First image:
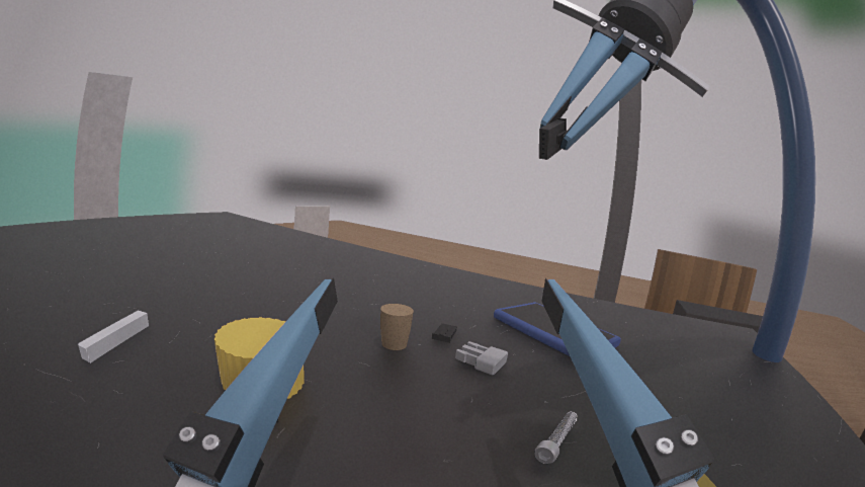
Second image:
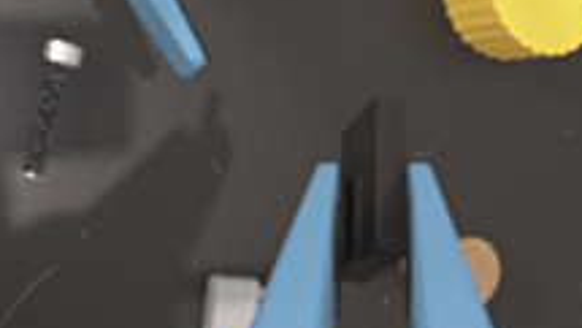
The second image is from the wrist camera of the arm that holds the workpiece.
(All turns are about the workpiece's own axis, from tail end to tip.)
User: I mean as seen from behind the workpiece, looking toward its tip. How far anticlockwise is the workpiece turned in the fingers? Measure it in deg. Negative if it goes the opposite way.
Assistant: -25
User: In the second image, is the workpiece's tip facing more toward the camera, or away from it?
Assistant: away
